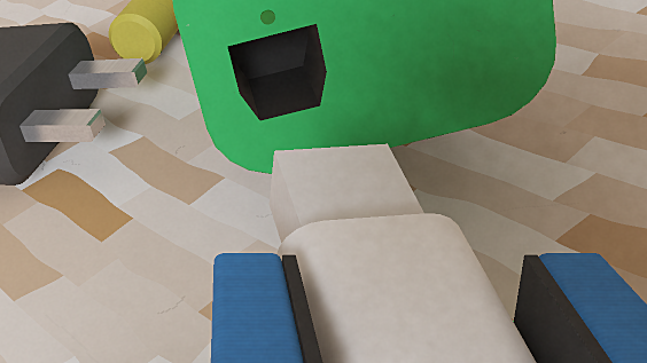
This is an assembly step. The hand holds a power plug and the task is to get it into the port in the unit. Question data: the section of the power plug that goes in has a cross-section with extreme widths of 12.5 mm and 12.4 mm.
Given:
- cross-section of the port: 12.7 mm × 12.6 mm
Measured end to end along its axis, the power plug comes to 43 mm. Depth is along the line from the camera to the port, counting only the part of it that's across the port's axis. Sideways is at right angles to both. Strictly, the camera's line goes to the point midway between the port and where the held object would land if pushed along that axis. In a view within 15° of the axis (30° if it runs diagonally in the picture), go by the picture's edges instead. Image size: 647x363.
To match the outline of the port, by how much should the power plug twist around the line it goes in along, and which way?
Anticlockwise, 15°.
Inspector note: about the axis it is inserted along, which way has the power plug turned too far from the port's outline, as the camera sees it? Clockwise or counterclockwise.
clockwise
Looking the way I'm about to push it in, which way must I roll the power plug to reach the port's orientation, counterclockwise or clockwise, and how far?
Counterclockwise, 15°.
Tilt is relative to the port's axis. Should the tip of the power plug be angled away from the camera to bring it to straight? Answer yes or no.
yes
